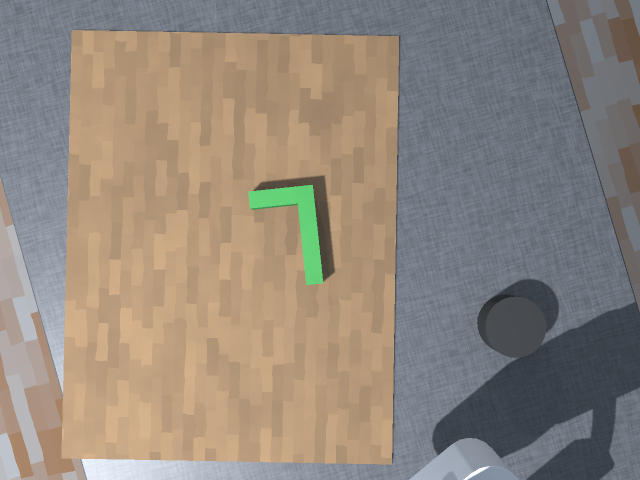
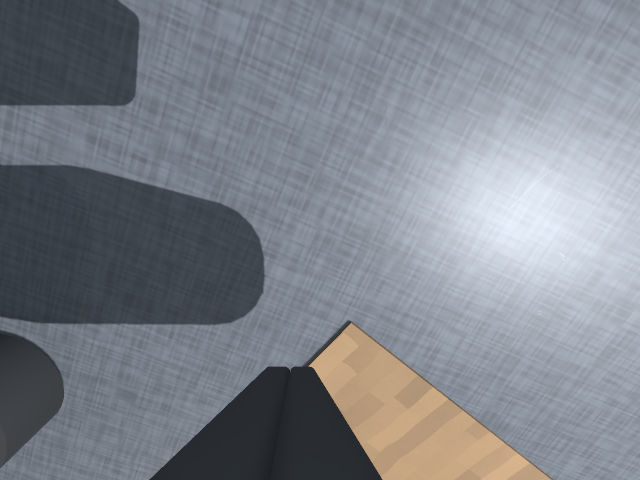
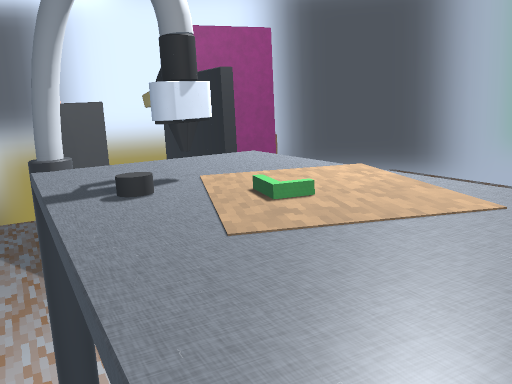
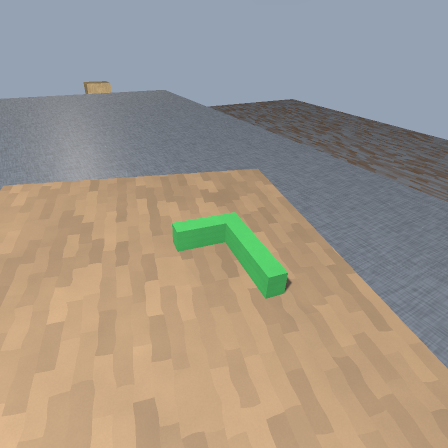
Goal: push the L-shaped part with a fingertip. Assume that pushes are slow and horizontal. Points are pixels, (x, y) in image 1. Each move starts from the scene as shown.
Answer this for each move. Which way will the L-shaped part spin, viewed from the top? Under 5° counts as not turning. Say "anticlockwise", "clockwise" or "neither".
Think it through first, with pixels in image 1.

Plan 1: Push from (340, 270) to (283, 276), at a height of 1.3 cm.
Center of mass: (297, 223)
Looking along the push, its line passes 4.6 cm left of the center of mass.
Pushing on the left turns it clockwise.
Answer: clockwise

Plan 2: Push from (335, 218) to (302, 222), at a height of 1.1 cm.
Center of mass: (297, 223)
The line of the push goes through the center of mass.
That leaves almost no lever to turn it.
Answer: neither

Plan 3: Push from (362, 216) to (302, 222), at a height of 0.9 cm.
Center of mass: (297, 223)
The line of the push goes through the center of mass.
That leaves almost no lever to turn it.
Answer: neither

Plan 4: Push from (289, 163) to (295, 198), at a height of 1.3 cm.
Center of mass: (297, 223)
Looking along the push, its line passes 0.2 cm left of the center of mass.
That leaves almost no lever to turn it.
Answer: neither
